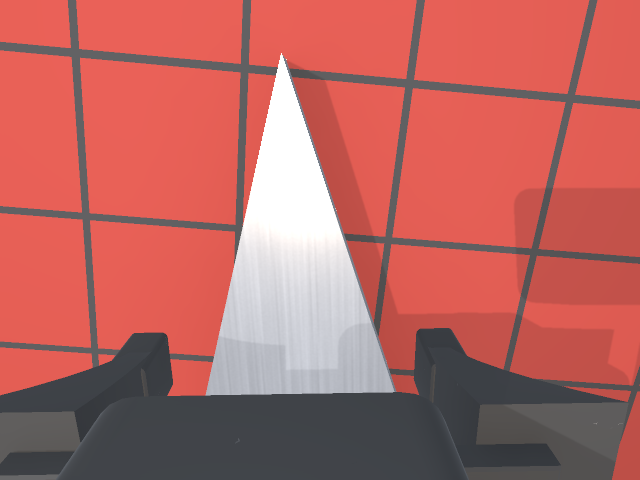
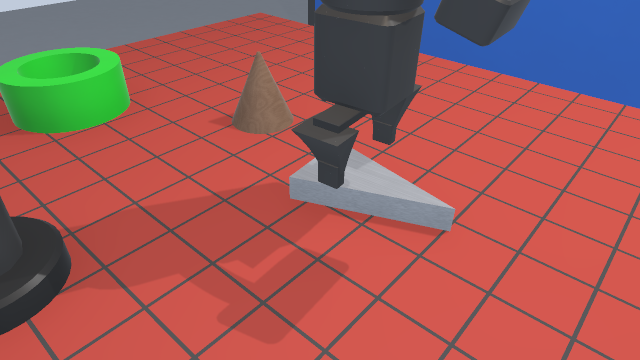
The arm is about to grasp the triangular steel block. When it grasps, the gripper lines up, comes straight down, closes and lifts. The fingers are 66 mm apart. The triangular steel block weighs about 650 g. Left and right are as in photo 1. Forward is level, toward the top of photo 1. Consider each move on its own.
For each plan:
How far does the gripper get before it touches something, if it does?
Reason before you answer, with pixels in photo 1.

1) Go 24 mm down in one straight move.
Path of the gripper's tip: [293, 357] to [296, 316]
Height above the table: 32 mm to 8 mm
Nothing is in the way.
Answer: All the way

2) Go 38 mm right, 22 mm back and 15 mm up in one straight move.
Path of the gripper's tip: [293, 357] to [440, 464]
Height above the table: 32 mm to 47 mm
Nothing is in the way.
Answer: All the way

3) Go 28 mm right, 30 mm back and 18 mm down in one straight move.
Path of the gripper's tip: [293, 357] to [381, 408]
Height above the table: 32 mm to 14 mm
After 30 mm, a finger hits the triangular steel block at [217, 375].
Answer: About 30 mm
